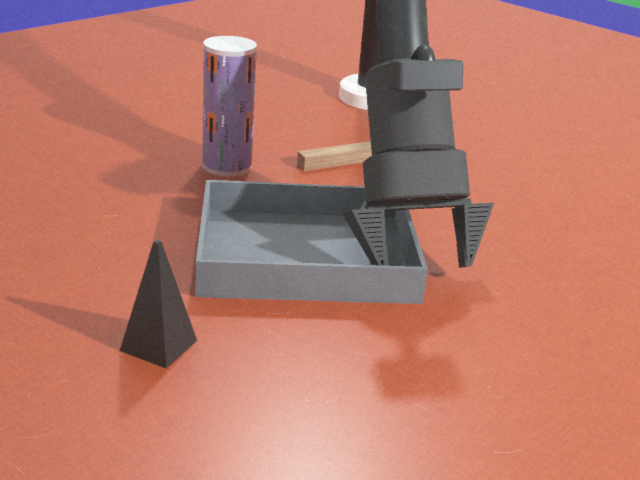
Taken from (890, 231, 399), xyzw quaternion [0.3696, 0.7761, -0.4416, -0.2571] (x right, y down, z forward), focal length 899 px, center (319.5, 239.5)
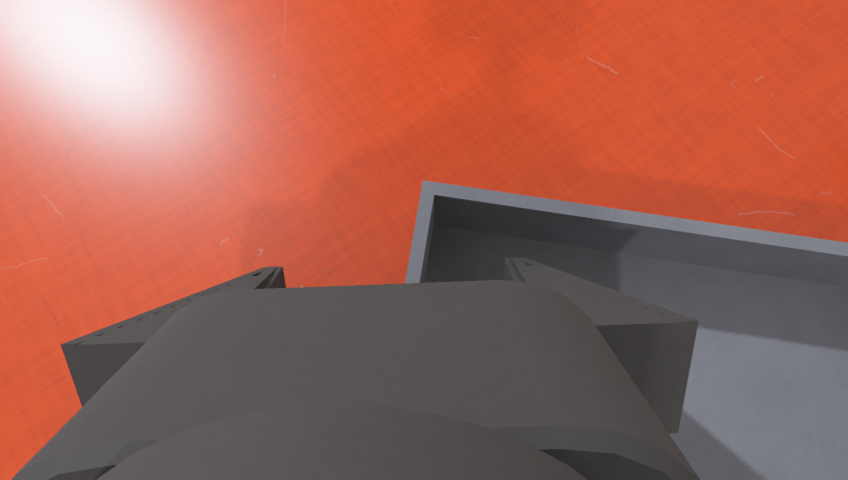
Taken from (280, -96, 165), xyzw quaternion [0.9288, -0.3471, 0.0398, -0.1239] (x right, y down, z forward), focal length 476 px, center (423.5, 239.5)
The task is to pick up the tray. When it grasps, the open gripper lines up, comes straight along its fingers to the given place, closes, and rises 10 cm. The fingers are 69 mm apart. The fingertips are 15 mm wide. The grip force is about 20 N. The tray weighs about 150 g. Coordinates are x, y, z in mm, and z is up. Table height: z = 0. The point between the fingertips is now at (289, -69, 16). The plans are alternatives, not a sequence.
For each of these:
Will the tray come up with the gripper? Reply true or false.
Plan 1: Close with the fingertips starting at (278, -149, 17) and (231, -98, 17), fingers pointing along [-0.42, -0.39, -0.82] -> true
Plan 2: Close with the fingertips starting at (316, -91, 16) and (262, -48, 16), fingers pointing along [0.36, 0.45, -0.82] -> true
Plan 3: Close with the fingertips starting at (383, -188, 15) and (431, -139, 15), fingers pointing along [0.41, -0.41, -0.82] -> true
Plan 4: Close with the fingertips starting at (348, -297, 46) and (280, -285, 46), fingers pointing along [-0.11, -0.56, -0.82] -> false
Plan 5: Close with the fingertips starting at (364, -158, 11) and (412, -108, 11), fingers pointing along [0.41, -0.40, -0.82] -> true
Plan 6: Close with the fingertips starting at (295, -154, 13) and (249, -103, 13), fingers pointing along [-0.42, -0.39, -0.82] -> true
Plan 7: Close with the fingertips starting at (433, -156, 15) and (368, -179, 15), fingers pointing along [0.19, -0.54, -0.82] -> true
